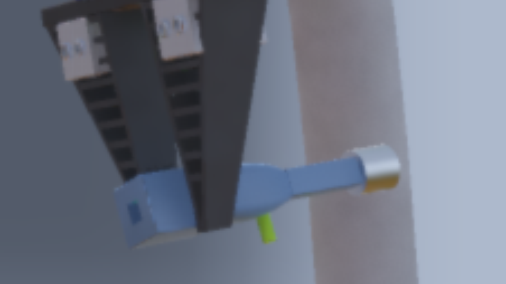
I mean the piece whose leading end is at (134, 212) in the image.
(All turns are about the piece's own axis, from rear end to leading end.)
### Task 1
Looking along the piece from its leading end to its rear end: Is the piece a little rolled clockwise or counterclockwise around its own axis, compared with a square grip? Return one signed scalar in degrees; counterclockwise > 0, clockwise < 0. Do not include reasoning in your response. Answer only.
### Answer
12.7
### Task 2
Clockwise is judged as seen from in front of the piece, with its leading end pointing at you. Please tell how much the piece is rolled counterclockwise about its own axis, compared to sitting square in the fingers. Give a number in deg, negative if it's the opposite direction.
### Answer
12.7
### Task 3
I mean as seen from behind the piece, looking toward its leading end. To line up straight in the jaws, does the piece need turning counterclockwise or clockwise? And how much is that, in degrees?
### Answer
12.7° counterclockwise
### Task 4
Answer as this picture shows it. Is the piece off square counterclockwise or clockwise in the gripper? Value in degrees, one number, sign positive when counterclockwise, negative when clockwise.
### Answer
12.7
